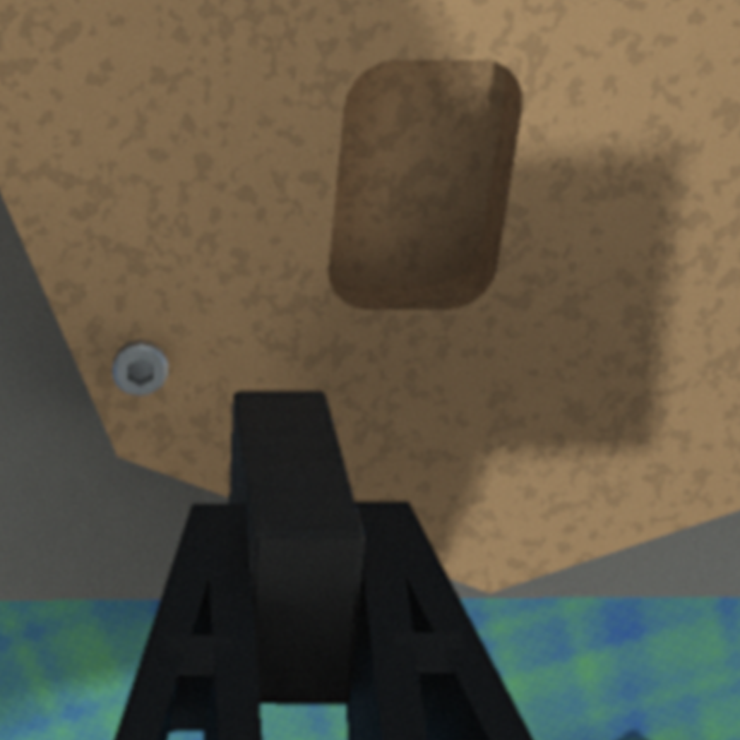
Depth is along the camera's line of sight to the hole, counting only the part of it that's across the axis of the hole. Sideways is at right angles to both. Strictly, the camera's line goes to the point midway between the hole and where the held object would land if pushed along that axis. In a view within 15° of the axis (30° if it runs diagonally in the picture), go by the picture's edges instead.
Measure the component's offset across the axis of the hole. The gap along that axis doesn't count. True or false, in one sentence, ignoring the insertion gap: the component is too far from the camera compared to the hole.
True, it is too far from the camera.
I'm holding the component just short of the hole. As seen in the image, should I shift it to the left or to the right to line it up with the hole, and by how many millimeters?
To the right, 21 mm
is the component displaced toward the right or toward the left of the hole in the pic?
toward the left
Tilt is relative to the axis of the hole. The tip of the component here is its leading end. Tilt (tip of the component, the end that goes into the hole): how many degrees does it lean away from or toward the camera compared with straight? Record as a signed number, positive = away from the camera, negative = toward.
3°
